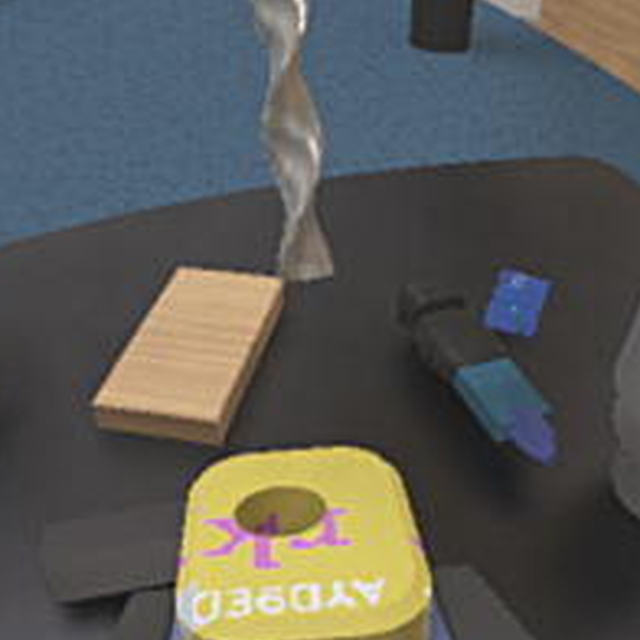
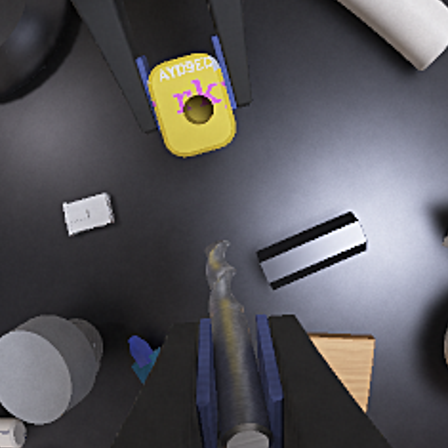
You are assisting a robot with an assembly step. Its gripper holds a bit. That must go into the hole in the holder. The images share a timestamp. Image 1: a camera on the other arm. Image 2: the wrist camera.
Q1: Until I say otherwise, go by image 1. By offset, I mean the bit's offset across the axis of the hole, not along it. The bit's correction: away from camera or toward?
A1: Toward the camera.
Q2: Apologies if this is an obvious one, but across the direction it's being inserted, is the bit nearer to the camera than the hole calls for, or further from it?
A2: further
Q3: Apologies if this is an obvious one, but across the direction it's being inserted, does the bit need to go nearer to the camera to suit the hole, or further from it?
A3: nearer
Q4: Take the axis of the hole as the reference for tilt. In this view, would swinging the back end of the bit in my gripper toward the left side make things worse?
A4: Yes
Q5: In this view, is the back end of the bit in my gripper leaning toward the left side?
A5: Yes
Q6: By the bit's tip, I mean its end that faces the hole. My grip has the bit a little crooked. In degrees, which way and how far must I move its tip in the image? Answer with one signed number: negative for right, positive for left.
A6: 2°
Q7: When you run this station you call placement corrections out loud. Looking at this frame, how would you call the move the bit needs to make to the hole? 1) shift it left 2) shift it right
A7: 1
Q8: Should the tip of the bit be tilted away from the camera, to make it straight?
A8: Yes
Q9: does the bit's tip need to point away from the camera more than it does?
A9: yes
